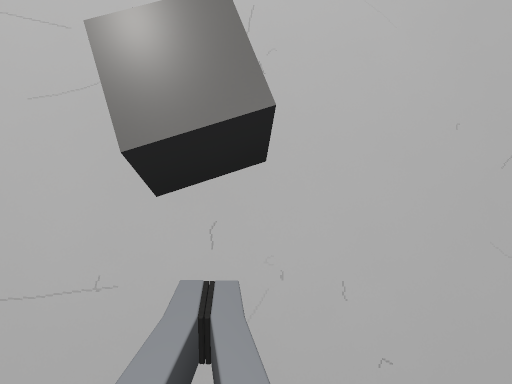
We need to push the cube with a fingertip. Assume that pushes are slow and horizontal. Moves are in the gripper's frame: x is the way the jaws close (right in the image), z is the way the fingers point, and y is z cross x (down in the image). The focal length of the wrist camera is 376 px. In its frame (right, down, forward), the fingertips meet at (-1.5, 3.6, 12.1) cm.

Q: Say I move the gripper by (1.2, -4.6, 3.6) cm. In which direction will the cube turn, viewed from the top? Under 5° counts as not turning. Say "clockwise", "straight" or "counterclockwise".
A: counterclockwise

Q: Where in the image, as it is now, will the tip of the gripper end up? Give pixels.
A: (250, 137)

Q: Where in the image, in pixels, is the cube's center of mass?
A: (187, 100)

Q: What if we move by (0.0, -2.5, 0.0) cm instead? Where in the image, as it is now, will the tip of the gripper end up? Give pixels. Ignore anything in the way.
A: (208, 233)

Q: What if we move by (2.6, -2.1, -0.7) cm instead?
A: (296, 258)
